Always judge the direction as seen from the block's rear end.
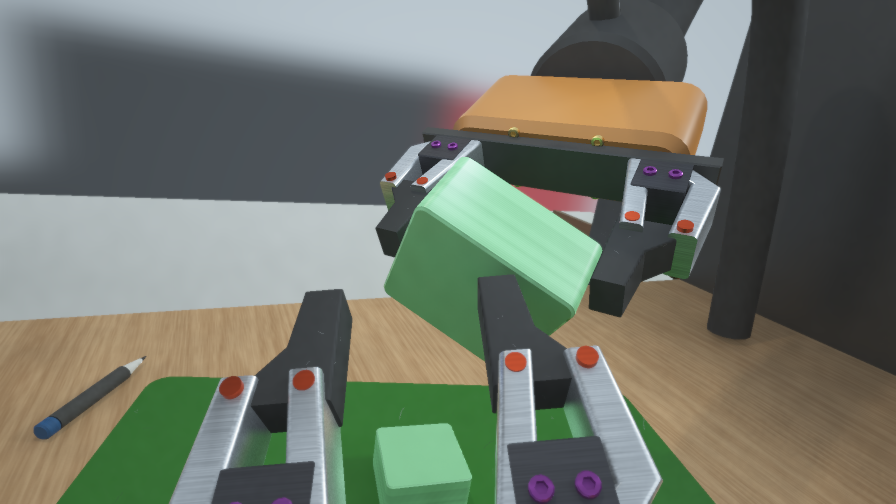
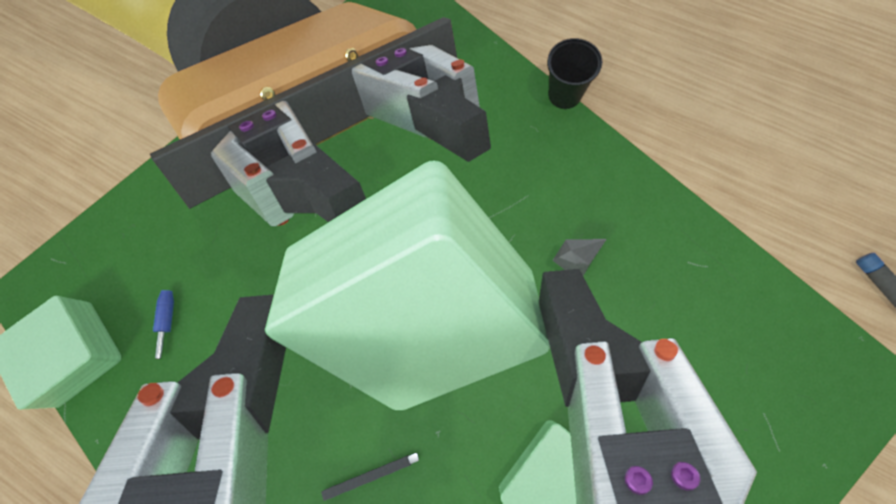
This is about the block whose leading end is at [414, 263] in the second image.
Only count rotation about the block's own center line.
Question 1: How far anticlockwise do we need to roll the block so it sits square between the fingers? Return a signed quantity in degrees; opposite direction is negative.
-31
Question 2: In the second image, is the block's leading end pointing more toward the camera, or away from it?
Away
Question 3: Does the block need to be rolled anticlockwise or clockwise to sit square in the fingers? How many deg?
Clockwise, 31 degrees
